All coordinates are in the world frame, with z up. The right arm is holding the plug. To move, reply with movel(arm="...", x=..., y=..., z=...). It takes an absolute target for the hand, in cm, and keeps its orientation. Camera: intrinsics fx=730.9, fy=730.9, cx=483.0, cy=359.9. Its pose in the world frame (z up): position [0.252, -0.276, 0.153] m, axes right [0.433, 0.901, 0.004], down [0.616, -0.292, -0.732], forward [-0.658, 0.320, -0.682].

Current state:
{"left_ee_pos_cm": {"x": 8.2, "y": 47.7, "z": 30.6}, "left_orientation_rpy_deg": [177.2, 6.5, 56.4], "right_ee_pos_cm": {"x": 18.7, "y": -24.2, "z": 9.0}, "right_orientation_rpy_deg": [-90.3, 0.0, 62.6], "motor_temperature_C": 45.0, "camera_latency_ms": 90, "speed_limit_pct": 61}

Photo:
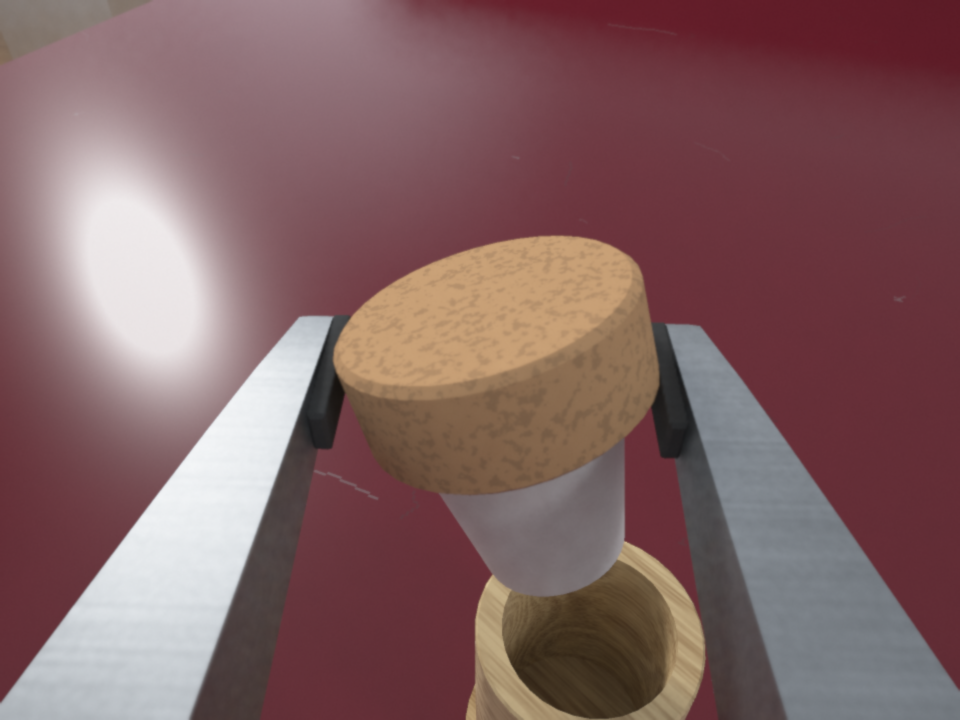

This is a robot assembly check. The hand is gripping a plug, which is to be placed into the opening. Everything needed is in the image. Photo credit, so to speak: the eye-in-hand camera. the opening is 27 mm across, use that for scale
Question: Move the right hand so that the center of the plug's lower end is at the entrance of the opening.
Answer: movel(arm="right", x=19.4, y=-23.9, z=7.4)

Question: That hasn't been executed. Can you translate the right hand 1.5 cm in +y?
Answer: movel(arm="right", x=18.7, y=-22.7, z=9.0)

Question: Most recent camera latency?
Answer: 90 ms
